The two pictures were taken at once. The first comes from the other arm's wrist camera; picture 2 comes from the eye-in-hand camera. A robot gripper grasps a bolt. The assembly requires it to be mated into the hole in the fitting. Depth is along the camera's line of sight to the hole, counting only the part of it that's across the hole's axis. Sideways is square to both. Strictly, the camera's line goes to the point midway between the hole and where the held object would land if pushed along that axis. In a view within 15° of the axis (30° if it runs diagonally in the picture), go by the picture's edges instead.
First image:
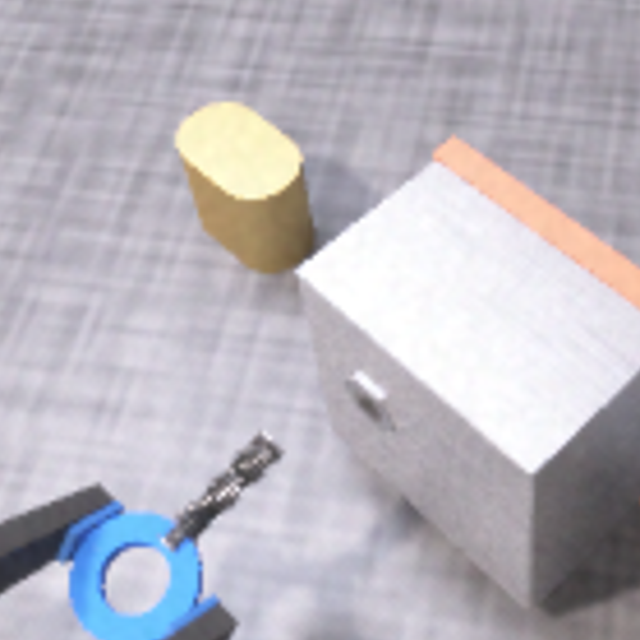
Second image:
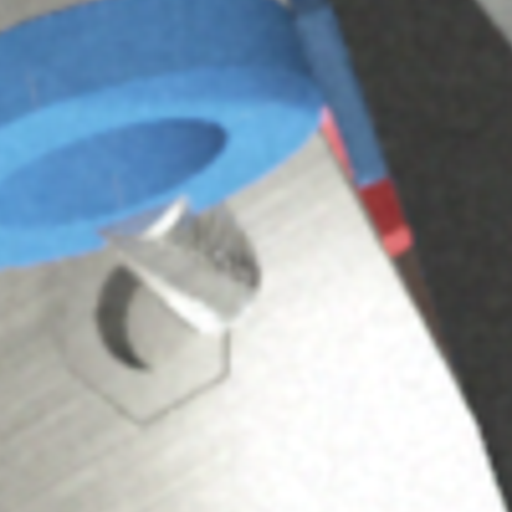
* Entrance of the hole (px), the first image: [368, 406]
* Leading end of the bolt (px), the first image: [272, 441]
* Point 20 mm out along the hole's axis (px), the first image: [299, 467]
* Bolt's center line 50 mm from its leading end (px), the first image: [96, 621]
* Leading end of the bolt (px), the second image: [211, 277]
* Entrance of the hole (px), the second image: [144, 313]
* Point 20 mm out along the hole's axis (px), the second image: [113, 301]
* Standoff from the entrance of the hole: 20.5 mm
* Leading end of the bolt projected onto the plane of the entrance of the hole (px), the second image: [231, 291]
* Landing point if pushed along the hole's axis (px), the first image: [344, 381]

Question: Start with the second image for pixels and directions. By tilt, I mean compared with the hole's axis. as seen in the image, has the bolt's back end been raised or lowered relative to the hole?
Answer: it's been raised.

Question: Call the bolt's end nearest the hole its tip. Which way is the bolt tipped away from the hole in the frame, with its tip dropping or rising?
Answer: dropping

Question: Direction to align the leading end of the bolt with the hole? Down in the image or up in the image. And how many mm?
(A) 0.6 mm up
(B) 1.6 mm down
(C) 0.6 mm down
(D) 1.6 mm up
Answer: B

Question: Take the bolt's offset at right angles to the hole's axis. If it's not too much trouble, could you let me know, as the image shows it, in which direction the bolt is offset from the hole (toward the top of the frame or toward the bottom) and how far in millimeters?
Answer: Toward the top of the frame, 1.6 mm

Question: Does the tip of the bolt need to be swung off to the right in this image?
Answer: No.

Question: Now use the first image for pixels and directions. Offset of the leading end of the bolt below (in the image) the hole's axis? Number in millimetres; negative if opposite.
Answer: -7.6

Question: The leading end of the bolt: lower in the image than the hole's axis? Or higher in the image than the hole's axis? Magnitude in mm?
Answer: Higher, 7.6 mm

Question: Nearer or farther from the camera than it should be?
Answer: farther

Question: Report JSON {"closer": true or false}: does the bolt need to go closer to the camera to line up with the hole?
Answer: {"closer": true}
